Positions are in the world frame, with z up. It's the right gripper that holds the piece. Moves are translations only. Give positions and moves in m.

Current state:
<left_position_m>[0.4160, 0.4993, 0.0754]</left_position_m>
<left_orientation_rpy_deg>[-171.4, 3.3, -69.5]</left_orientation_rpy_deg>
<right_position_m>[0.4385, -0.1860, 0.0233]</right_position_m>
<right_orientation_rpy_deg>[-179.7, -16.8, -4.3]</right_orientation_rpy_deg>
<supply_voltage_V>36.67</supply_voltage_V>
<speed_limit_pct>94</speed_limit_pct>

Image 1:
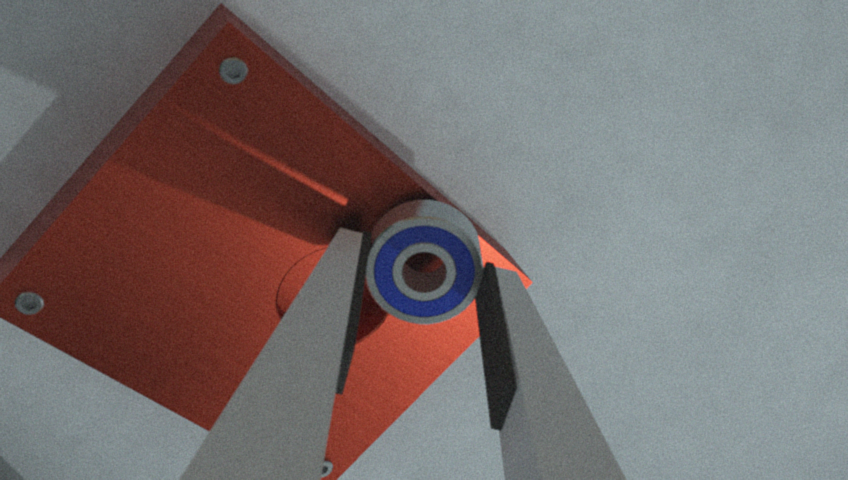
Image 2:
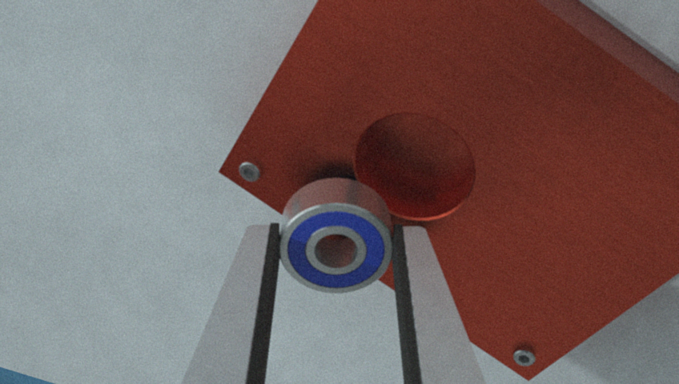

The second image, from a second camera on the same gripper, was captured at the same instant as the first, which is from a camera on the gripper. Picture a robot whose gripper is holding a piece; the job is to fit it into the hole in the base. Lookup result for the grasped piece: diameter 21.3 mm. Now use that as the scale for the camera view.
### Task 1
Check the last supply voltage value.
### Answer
36.67 V
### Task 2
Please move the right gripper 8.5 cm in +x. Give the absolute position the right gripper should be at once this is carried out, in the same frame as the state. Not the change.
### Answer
[0.5235, -0.1860, 0.0233]
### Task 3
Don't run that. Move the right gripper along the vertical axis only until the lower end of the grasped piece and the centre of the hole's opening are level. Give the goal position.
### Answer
[0.4385, -0.1860, 0.0201]
